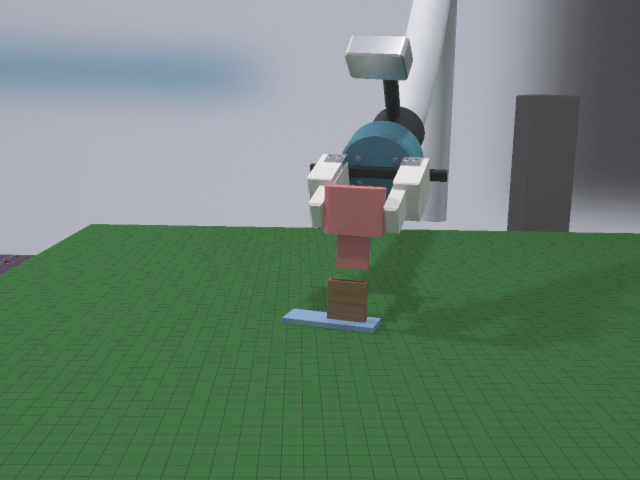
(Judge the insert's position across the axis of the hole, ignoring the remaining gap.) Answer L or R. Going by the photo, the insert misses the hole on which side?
R
